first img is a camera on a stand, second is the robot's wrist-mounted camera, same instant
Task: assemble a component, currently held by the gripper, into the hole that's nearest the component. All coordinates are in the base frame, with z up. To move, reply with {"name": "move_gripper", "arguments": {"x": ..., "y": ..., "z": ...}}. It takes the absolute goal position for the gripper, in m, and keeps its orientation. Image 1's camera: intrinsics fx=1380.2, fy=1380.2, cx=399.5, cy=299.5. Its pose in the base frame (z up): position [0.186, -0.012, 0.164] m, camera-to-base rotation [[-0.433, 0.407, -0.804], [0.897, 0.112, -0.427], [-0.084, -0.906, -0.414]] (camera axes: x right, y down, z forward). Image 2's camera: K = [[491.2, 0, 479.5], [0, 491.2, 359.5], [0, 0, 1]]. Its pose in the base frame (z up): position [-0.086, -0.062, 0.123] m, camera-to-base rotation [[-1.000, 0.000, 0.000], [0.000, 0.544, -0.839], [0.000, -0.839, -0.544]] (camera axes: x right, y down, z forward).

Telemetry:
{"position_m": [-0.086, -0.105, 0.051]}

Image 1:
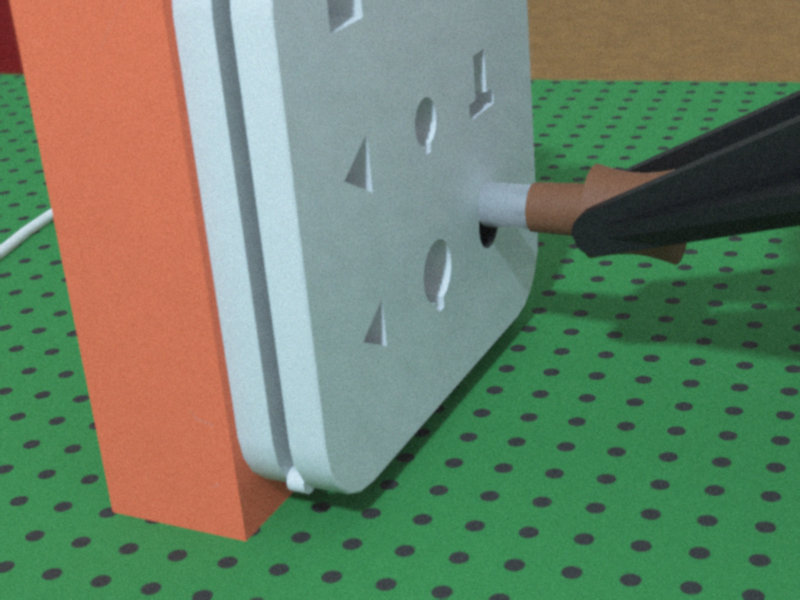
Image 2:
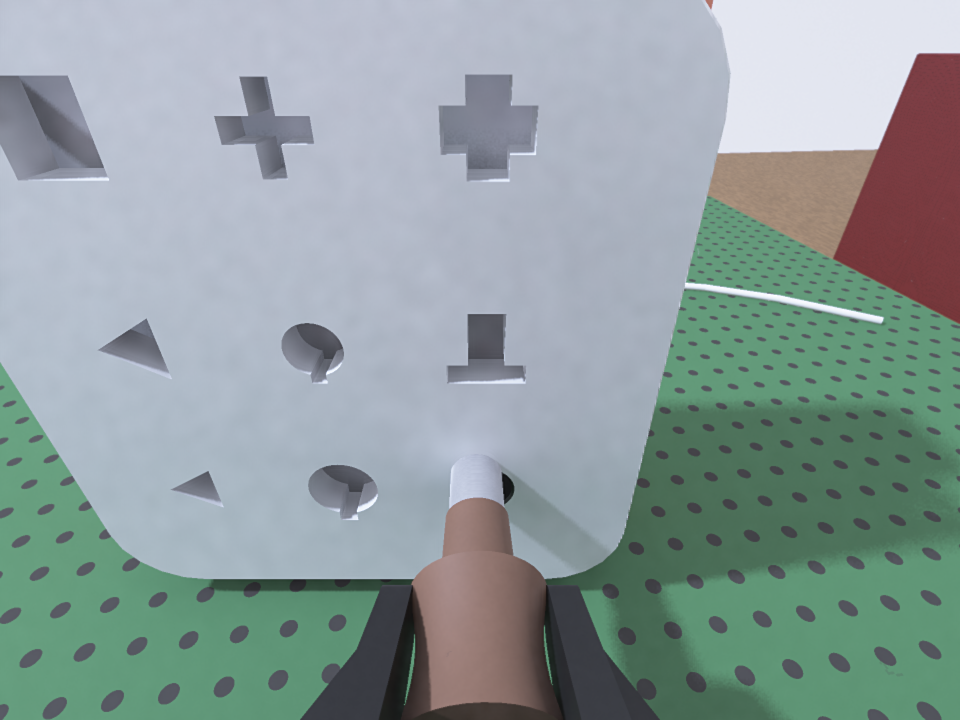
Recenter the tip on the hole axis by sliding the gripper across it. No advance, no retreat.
{"name": "move_gripper", "arguments": {"x": -0.088, "y": -0.105, "z": 0.046}}

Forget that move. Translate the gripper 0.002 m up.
{"name": "move_gripper", "arguments": {"x": -0.086, "y": -0.105, "z": 0.053}}
